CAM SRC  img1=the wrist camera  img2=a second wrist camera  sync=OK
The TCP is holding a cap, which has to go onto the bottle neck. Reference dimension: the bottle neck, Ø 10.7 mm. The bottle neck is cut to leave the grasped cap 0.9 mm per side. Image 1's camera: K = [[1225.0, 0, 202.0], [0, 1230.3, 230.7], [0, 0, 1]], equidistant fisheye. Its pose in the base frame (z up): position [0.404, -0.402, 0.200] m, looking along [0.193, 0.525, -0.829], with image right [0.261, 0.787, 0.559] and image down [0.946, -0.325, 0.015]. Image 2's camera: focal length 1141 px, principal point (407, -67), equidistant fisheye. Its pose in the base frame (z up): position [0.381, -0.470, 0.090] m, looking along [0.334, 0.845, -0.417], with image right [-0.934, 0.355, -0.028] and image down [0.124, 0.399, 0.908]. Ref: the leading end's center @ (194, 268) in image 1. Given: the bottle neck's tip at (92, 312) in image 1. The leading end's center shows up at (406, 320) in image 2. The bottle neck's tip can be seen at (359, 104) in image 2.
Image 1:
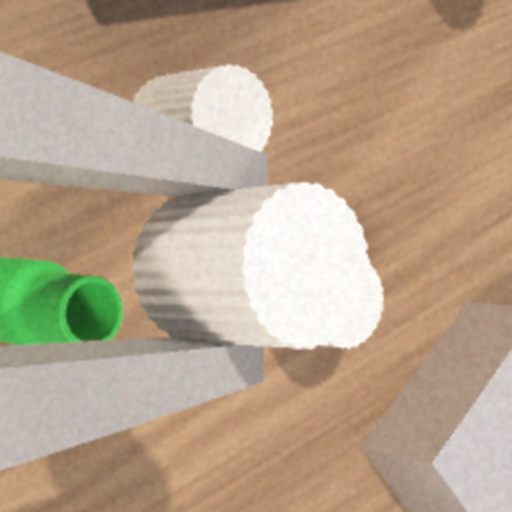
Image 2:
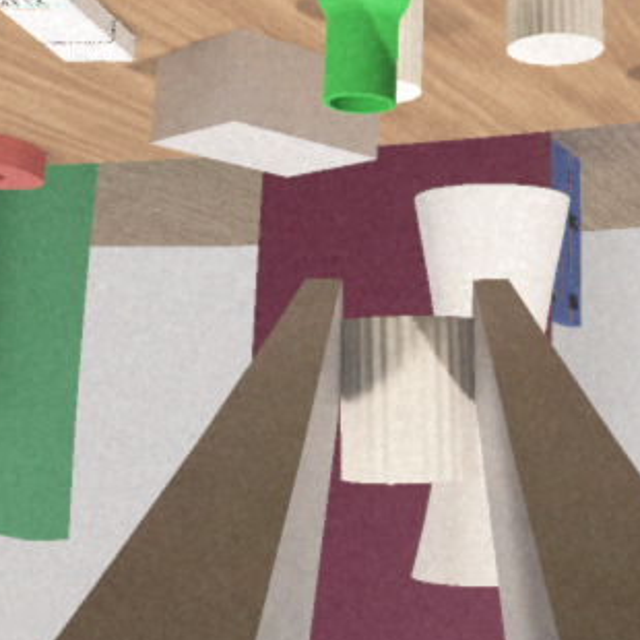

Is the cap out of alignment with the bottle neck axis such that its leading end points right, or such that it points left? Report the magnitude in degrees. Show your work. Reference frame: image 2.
Leading end at (406, 320)
20 mm back along its center line: (410, 467)
If it were straight, that would be at (402, 467)
The difference has a component of 8.1 px right
At about 7.61 px/mm, that's 8.1 / 7.61 = 1.1 mm
Its rear end leans asin(1.1 / 20) = 3° that way, so its leading end points left
=> left, 3°

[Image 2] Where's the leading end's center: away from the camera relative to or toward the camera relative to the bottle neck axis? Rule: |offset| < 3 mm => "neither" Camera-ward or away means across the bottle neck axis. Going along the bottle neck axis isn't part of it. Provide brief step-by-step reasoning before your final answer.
Image 2: leading end at (406, 320), bottle neck at (359, 104)
Image 1: leading end at (194, 268), bottle neck at (92, 312)
Let g be the gap along the axis, d the offset away from image 2's camera, and s the offset to the right in image 2
s ≈ 7.6 mm
In image 2 it looks 29.1 mm out along the axis: 0.96 g + 0.28 d - 0.01 s = 29.1
In image 1 it looks 11.5 mm out along the axis: 0.49 g + 0.87 d - 0.09 s = 11.5
Solving: g = 31.5 mm, d = -3.7 mm
=> toward

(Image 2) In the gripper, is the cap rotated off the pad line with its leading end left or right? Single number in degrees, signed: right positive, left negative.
-1

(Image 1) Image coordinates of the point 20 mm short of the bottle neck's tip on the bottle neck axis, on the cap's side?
(165, 323)

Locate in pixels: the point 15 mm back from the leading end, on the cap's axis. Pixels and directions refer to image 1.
(270, 266)

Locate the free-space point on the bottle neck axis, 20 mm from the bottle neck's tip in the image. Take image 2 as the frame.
(353, 241)

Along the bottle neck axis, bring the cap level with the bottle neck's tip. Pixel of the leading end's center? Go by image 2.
(412, 99)

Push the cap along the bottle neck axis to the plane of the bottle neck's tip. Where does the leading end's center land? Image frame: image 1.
(74, 259)
